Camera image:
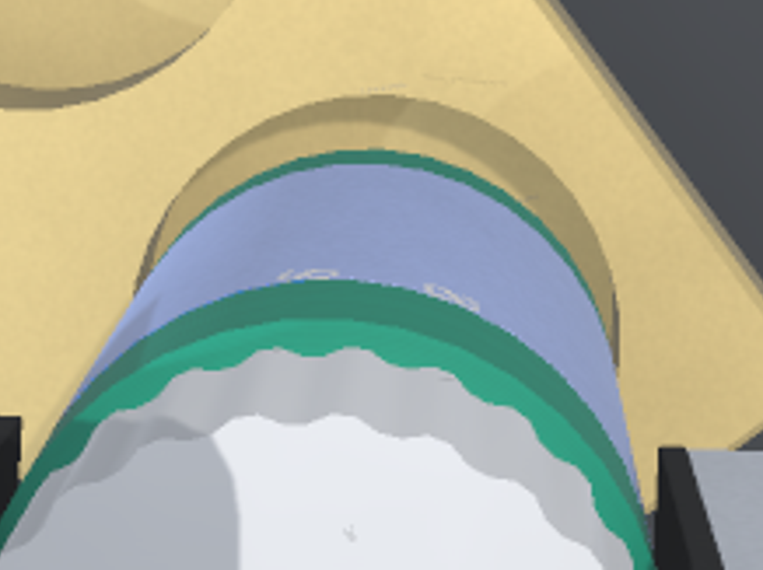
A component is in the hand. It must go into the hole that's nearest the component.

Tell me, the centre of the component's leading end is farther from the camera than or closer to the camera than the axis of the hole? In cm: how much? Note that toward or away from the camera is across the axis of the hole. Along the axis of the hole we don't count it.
0.08 cm farther
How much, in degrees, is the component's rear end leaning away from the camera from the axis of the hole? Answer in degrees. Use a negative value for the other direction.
0.0
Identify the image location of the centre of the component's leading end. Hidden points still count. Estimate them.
(367, 390)
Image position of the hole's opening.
(374, 340)
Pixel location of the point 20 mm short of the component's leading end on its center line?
(352, 473)
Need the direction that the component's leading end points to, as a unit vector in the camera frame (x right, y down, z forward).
[-0.01, 0.00, 1.00]
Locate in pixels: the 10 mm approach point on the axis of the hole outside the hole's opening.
(368, 374)
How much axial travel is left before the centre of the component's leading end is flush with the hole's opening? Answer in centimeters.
1.15 cm
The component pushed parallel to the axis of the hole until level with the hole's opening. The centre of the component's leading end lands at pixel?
(374, 350)
